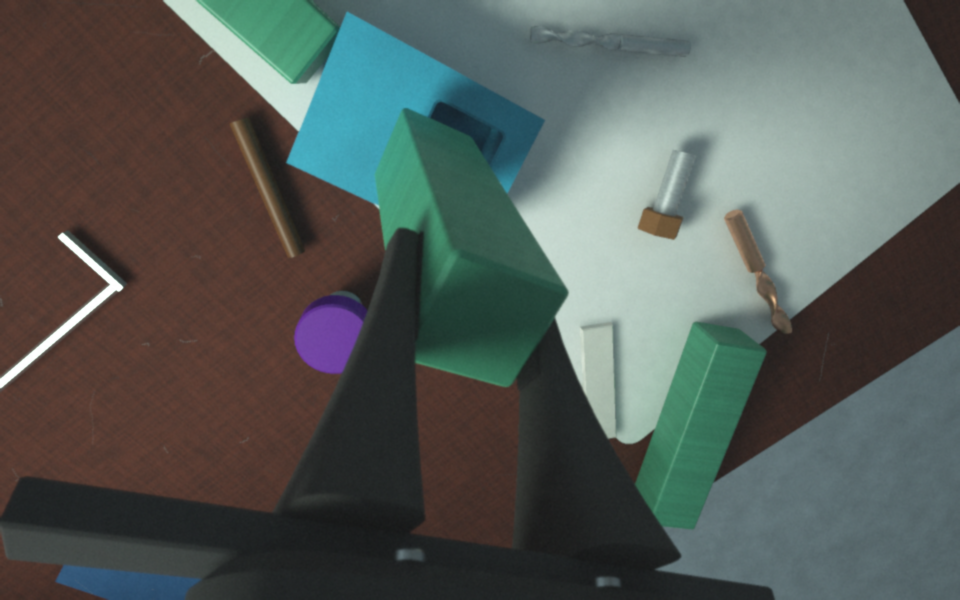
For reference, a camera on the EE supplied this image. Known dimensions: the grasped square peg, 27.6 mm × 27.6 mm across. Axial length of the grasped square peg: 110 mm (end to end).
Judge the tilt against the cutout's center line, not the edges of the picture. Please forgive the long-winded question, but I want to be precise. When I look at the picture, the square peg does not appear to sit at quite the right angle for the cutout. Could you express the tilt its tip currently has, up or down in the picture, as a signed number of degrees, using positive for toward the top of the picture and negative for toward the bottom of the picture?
+11.1°
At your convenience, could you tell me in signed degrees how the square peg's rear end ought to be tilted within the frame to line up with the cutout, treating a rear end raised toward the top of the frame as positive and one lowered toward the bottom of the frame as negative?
+11.1°
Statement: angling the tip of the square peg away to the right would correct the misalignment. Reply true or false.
true
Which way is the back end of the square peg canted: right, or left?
It's canted right.
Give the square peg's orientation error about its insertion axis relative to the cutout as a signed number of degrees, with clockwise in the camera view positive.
-1.9°
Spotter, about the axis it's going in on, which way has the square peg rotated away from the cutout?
Counterclockwise
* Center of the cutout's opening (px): x=455, y=151
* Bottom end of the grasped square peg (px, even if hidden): x=423, y=157
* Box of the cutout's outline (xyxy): [406, 99, 505, 201]
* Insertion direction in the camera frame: [-0.10, -0.35, 0.93]
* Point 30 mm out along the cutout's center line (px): x=461, y=162
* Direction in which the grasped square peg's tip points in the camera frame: [-0.20, -0.52, 0.83]
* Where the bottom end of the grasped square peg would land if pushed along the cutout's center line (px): x=422, y=153
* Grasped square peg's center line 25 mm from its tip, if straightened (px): x=424, y=167
